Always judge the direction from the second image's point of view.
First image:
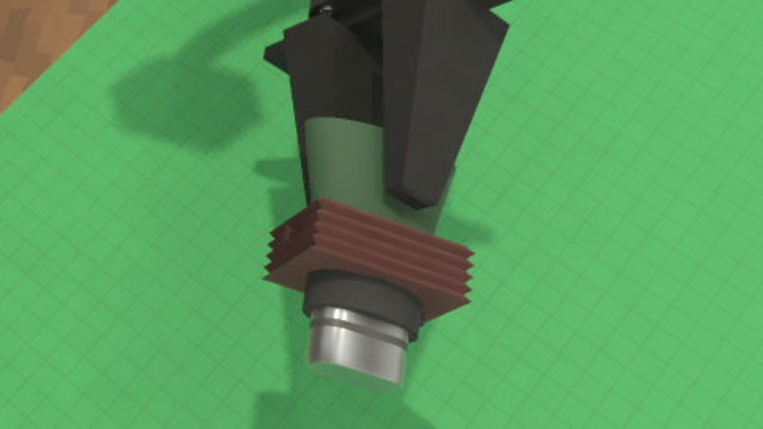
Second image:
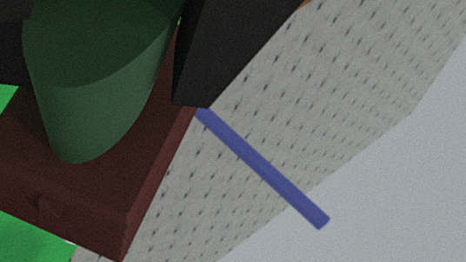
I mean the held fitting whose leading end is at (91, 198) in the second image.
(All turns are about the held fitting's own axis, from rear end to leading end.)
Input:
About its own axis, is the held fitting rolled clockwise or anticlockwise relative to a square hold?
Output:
Clockwise

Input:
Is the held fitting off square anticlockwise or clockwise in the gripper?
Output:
Clockwise
